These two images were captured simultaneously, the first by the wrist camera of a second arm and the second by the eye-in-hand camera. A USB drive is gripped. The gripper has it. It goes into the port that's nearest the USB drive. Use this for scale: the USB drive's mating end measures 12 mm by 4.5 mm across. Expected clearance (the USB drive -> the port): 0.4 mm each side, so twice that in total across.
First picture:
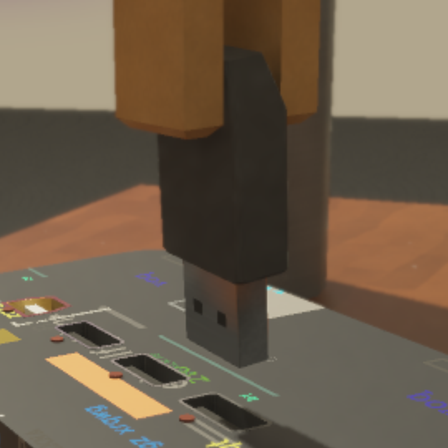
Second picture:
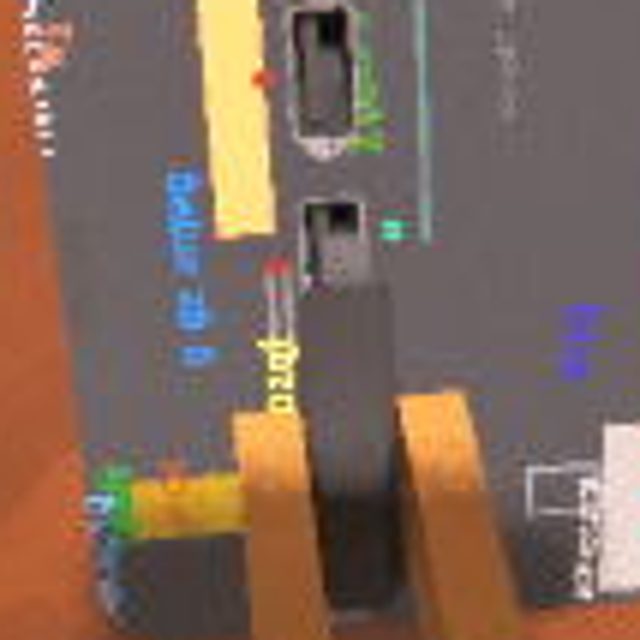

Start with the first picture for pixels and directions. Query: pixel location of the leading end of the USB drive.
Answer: (226, 349)
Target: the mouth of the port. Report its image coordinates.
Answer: (223, 412)
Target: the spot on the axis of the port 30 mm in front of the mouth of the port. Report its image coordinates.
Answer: (224, 180)
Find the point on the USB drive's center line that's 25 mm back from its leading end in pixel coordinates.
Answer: (219, 158)
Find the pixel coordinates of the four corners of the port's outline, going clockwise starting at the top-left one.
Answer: (180, 400), (214, 393), (270, 424), (233, 432)
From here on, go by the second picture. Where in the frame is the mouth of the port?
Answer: (333, 261)
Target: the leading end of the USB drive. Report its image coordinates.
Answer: (350, 291)
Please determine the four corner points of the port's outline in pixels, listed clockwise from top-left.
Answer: (301, 203), (358, 198), (363, 317), (309, 321)
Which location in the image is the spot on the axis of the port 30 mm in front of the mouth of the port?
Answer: (364, 428)
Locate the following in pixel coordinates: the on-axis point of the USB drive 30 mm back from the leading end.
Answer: (355, 492)
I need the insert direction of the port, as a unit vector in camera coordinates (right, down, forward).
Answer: [-0.05, -0.63, 0.77]
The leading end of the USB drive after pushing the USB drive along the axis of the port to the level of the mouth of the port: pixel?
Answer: (342, 251)
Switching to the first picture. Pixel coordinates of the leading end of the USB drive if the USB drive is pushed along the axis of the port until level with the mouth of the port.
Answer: (226, 408)
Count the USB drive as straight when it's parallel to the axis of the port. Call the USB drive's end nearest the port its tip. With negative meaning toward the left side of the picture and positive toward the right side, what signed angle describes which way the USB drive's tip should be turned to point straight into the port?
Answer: -2°
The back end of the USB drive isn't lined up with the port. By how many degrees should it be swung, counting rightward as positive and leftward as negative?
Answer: +2°
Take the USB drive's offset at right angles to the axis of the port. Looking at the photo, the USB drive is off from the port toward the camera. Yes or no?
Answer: No
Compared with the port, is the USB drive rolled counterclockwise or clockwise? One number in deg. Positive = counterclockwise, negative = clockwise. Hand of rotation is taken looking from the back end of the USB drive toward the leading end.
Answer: 2
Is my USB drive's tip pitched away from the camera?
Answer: Yes.
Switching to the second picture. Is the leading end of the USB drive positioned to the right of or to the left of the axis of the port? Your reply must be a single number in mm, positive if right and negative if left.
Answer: 1
